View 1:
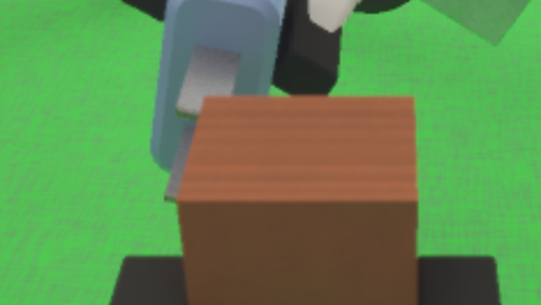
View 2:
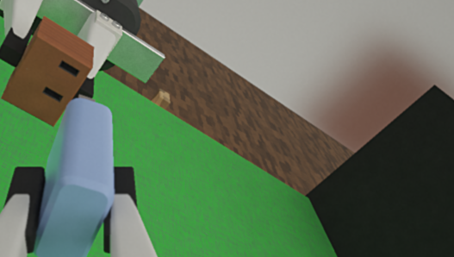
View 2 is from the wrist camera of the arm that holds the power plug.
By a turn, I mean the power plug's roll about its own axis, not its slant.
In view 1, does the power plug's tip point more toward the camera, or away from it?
Toward
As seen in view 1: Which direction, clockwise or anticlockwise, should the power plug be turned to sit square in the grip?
Clockwise
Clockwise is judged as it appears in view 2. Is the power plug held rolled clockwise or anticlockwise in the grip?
Clockwise
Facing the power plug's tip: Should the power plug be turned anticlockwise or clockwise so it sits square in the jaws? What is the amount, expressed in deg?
20° clockwise
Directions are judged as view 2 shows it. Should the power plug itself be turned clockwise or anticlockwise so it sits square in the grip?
Anticlockwise
